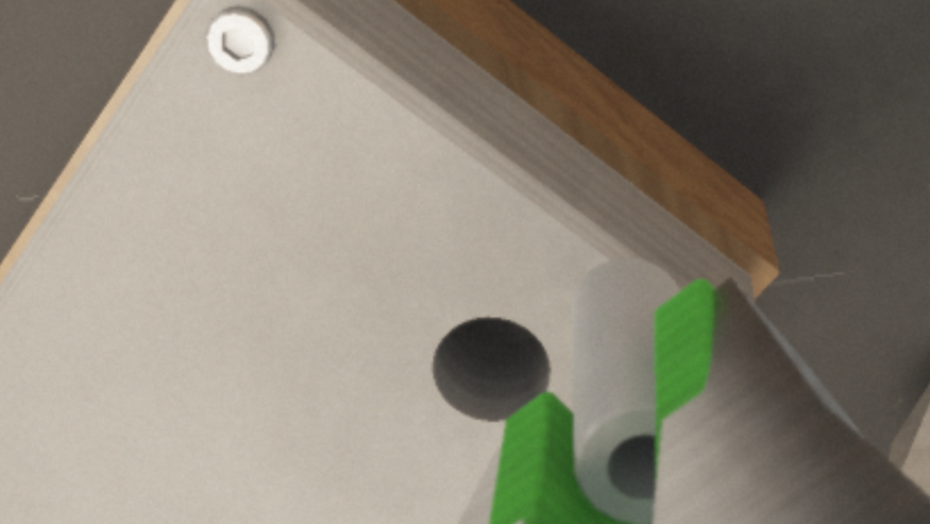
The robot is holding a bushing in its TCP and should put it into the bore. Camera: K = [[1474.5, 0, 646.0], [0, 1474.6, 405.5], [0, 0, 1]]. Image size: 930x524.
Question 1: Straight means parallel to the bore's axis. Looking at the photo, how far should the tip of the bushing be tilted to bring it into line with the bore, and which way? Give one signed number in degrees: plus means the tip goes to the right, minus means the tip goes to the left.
2°
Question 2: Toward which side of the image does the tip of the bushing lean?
Left
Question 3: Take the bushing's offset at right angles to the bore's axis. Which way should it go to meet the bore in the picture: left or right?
Left
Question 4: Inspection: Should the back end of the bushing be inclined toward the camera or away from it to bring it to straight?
The back end should be inclined 2° away from the camera.
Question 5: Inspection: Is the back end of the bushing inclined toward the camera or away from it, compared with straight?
The back end is inclined 2° toward the camera.
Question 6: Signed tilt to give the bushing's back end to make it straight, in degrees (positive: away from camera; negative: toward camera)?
+2°
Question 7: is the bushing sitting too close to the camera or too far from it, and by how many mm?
too close to the camera, 13.2 mm
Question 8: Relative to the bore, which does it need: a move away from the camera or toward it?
away
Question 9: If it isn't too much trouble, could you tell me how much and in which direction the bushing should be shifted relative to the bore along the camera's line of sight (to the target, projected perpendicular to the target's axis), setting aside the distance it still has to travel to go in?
13.2 mm away from the camera
